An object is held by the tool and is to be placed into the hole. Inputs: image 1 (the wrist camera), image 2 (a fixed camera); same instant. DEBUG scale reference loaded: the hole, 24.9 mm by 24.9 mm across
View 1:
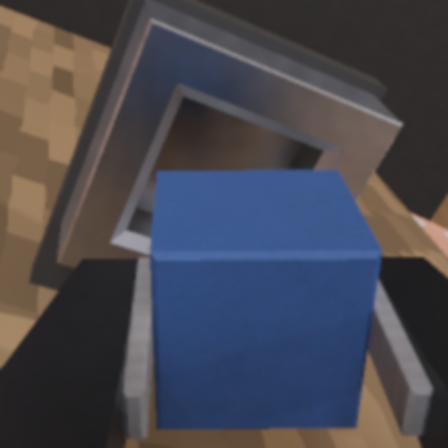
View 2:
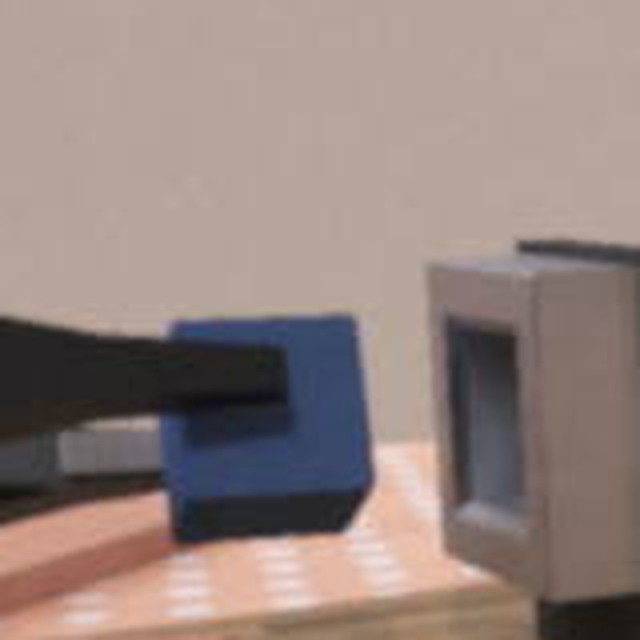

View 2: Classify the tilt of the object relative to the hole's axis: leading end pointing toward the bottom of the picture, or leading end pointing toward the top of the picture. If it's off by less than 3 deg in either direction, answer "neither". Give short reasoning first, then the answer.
Leading end at (353, 427)
20 mm back along its center line: (201, 434)
If it were straight, that would be at (204, 439)
The difference has a component of 5.3 px toward the top of the picture
At about 7.7 px/mm, that's 5.3 / 7.7 = 0.7 mm
Its back end leans asin(0.7 / 20) = 2° that way, so its leading end points toward the bottom of the picture
So: neither

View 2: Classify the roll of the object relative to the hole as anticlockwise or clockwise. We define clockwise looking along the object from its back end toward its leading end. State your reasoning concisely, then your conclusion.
Across its leading end, its midline runs from (343, 348) to (363, 507)
Matched to the hole, that would run from (349, 343) to (356, 509)
So it's rolled about 23° anticlockwise
So: Anticlockwise

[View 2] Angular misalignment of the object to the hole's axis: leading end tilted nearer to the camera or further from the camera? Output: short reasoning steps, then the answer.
If it were straight, the object would be seen about 73° from end-on
It's seen about 79° from end-on
Its back end leans 79 - 73 = 6° further from the camera, so its leading end points nearer to the camera
So: Nearer
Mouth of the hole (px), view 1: (225, 196)
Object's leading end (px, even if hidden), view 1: (244, 248)
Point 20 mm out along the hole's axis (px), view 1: (245, 261)
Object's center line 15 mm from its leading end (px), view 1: (254, 306)
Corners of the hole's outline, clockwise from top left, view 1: (184, 100), (327, 155), (259, 278), (126, 236)
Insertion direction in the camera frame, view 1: [-0.10, -0.52, 0.85]
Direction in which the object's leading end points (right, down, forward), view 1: [-0.01, -0.47, 0.88]
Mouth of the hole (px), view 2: (484, 423)
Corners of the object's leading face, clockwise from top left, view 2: (356, 320), (377, 483), (349, 528), (331, 374)
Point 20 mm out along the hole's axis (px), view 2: (342, 436)
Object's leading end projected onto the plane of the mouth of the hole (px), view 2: (483, 416)
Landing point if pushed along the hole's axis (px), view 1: (225, 190)

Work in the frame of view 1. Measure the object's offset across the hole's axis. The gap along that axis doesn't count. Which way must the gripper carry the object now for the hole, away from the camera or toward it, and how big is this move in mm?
Away from the camera, 1.0 mm.

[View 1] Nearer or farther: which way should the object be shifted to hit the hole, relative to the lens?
Farther
